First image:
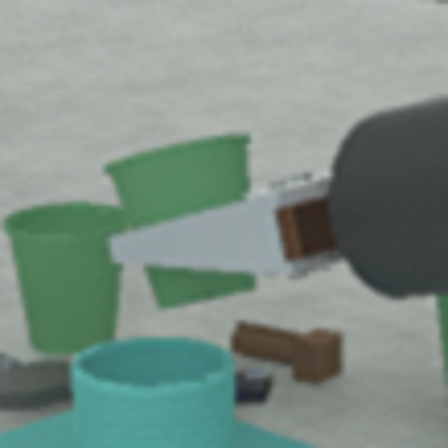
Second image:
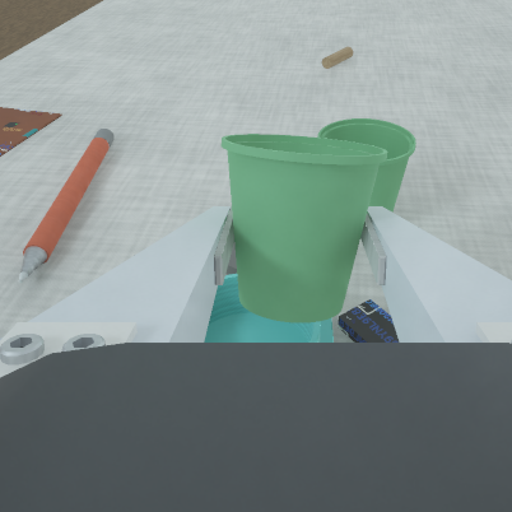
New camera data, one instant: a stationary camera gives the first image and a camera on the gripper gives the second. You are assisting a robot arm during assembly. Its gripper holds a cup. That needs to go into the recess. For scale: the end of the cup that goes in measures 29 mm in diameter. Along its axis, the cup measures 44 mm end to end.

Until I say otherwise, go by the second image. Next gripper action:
Tilt the cup's top 6° to the left and 20° toward the viewer, pivoting on its tip. Move the cup 13.6 mm to the left and 9.8 mm away from the viewer. Then guide it straight in.
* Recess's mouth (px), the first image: (152, 360)
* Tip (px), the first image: (208, 299)
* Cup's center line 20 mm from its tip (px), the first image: (193, 231)
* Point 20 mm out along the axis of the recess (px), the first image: (150, 295)
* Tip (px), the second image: (291, 300)
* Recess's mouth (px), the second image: (245, 320)
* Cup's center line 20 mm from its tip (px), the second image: (296, 231)
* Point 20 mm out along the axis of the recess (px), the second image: (242, 271)
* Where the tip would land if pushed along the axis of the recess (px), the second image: (290, 343)
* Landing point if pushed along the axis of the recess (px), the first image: (209, 356)
